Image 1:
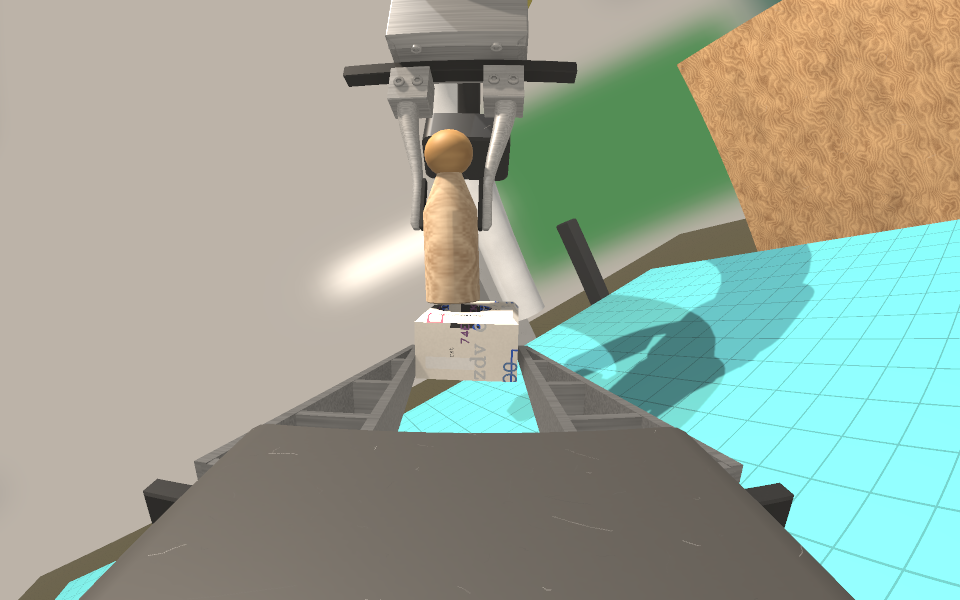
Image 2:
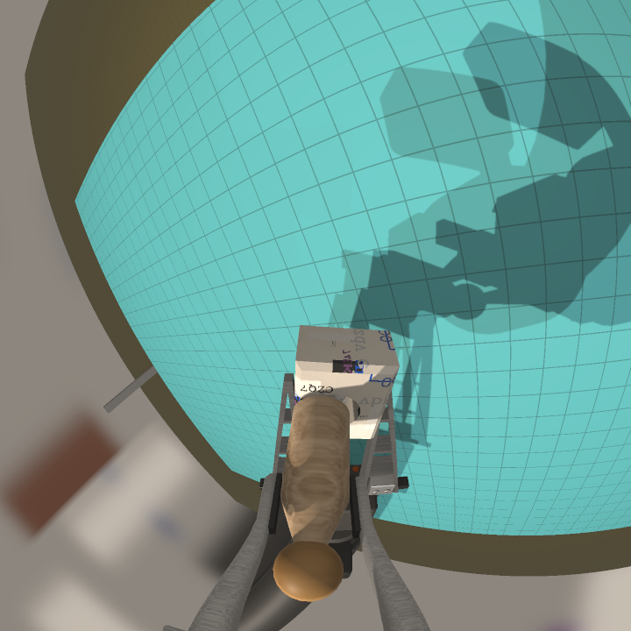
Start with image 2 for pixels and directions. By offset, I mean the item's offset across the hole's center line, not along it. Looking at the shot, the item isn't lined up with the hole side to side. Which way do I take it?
Right

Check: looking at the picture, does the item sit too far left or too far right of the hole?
Too far left

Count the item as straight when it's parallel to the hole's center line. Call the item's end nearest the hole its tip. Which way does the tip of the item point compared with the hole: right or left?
Right

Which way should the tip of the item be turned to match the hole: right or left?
Left

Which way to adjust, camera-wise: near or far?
Far.

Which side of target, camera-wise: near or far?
Near.
